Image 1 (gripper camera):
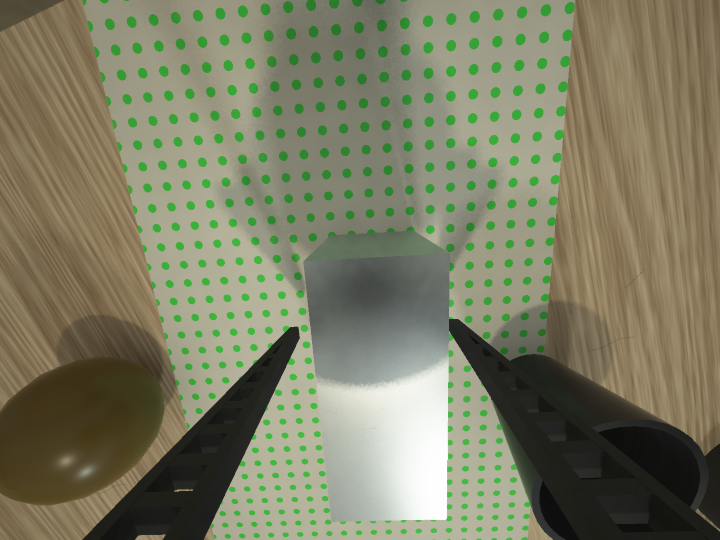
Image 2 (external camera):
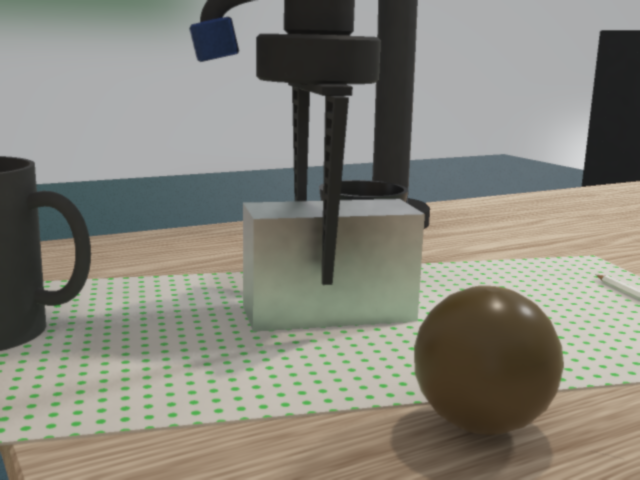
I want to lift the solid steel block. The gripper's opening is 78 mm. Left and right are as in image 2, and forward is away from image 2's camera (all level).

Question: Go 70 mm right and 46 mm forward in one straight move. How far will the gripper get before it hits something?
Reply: About 48 mm
